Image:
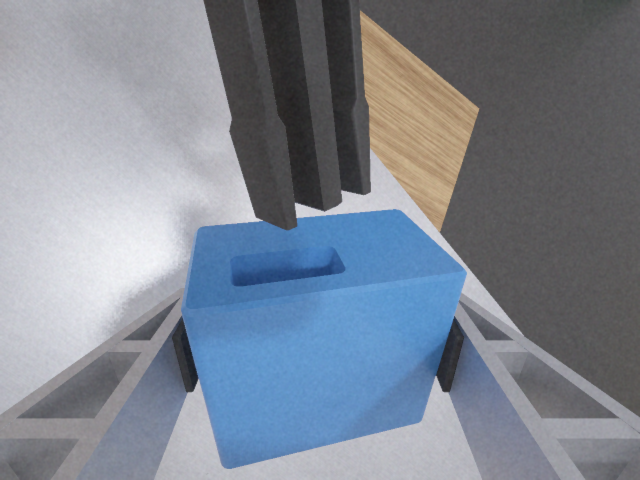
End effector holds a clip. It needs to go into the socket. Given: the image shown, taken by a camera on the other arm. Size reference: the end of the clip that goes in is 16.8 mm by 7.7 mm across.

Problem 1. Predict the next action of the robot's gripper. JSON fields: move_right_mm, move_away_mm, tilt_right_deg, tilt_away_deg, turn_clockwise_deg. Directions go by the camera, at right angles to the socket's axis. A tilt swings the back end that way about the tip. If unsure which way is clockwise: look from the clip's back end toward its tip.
{"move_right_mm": -4.2, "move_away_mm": 1.1, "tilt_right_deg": 8, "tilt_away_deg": -4, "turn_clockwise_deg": 28}
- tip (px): (314, 204)
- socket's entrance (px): (287, 264)
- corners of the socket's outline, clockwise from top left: (230, 256), (333, 245), (348, 272), (230, 287)
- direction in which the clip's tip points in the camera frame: [0.13, 0.88, 0.46]
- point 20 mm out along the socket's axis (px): (282, 134)
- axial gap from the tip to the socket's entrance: 11 mm
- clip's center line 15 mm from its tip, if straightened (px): (316, 84)
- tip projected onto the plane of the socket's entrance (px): (314, 267)
